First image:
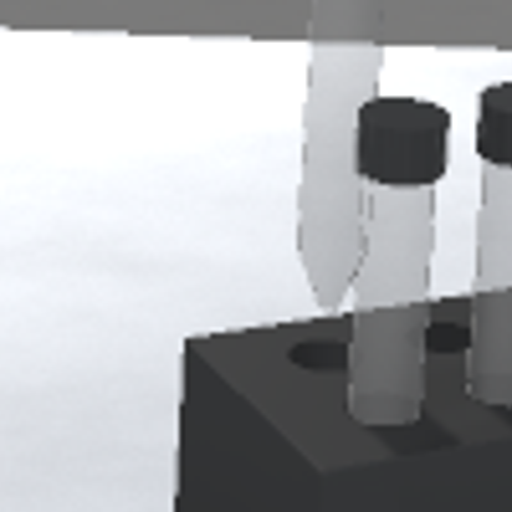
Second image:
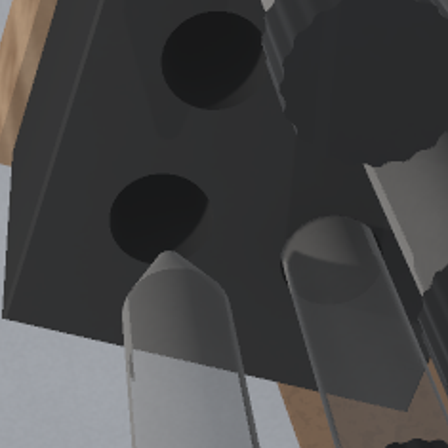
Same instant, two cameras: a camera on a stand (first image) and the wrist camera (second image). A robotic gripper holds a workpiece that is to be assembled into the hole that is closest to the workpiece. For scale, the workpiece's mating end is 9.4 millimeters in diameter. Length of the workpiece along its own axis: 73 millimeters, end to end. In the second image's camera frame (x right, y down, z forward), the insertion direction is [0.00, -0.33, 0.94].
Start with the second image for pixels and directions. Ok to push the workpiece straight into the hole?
Yes. It's lined up and straight, so push it straight in.
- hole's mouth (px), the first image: (325, 355)
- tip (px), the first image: (328, 307)
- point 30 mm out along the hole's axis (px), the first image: (339, 143)
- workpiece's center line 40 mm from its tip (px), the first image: (347, 21)
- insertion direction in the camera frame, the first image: [-0.08, 0.97, 0.25]
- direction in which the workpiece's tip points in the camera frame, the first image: [-0.08, 0.97, 0.24]
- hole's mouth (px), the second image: (161, 219)
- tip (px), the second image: (169, 261)
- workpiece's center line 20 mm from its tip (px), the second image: (188, 401)
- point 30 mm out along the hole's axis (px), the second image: (189, 424)
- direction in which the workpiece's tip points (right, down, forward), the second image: [0.00, -0.32, 0.95]
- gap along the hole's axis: 7.1 mm
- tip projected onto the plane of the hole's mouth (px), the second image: (163, 221)
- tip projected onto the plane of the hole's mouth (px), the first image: (325, 356)
